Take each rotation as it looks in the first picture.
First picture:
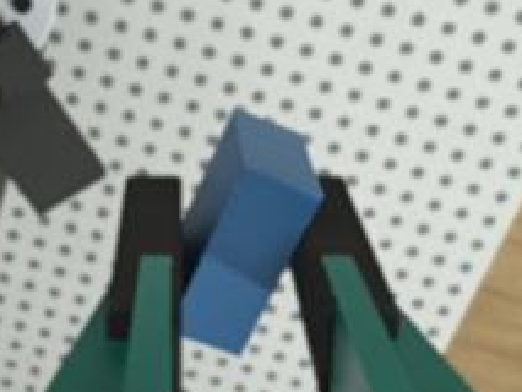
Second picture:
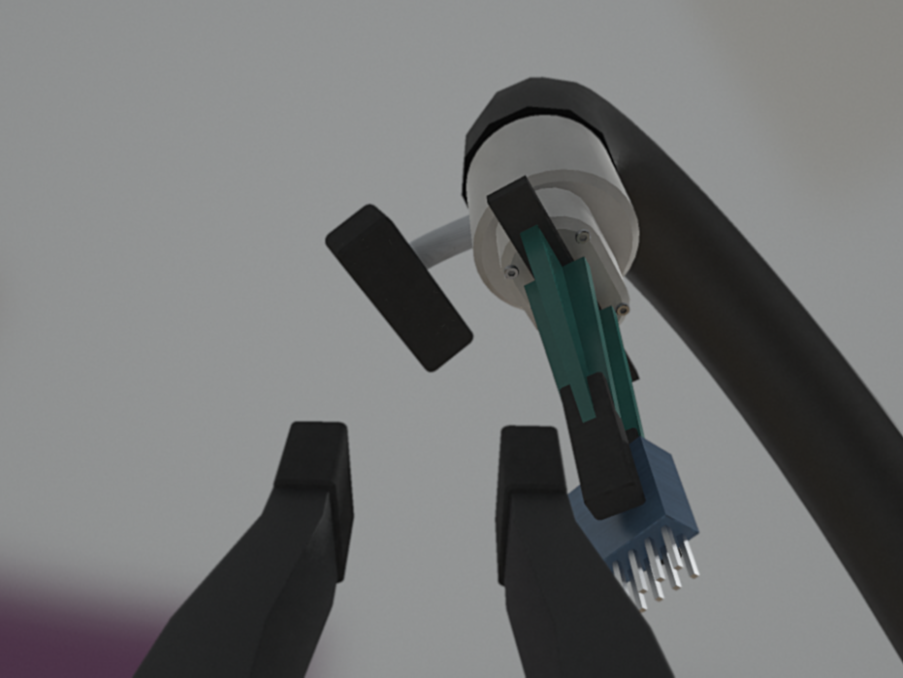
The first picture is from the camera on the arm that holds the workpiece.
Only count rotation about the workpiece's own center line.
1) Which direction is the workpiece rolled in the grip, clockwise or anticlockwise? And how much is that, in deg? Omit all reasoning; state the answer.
22 degrees clockwise
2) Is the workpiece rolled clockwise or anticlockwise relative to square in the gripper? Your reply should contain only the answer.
clockwise
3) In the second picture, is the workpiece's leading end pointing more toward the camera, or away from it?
toward
